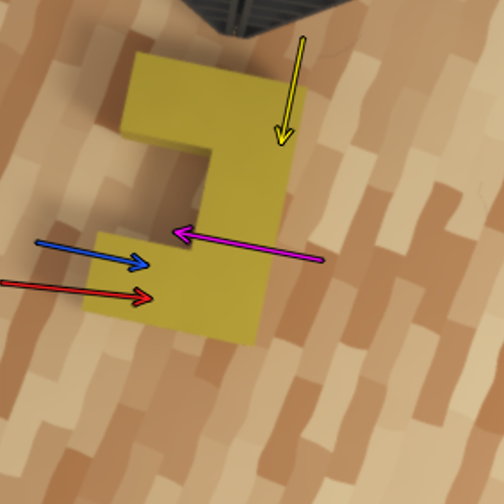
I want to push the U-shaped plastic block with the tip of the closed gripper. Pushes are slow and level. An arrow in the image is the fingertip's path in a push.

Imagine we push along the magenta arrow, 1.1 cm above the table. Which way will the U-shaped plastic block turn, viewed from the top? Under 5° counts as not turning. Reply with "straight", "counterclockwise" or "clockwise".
clockwise
